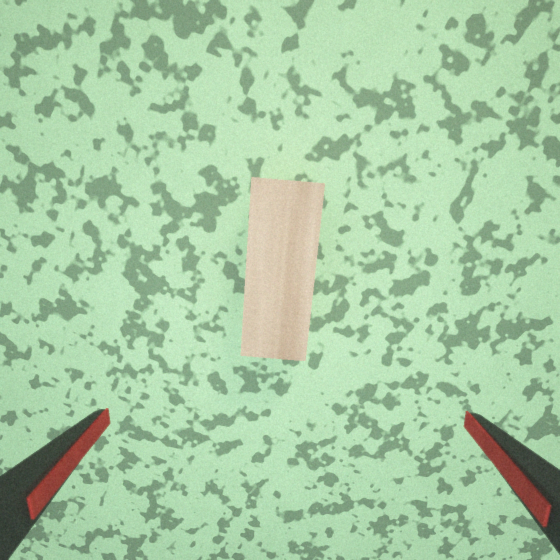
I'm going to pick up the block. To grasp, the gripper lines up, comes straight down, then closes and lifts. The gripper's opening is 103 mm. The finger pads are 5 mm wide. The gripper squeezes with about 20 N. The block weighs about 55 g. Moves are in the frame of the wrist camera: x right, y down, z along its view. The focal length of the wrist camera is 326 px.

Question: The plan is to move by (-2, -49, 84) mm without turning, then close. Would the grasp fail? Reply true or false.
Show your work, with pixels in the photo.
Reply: Open fingertips: (185, 263) and (373, 263)
Their height above the table: 5 mm
Way in: clear.
The fingers overlap it by 30 mm from their tips.
Width at the pads: 31 mm
Once gripped, the pads press on it about 5° from head-on.
Weight: about 55 g
Center of mass: (280, 267), 1 mm horizontally from the middle of where it's gripped
The pads can hold that.
Answer: false

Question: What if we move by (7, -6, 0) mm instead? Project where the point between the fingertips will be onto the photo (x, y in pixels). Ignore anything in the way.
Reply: (307, 397)

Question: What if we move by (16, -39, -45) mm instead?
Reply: (397, 286)

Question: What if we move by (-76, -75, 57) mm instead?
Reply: (120, 205)

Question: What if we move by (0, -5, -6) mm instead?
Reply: (285, 409)

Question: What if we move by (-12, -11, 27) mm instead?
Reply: (253, 356)

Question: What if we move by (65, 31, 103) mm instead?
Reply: (390, 395)

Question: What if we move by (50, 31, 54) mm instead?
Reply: (394, 435)
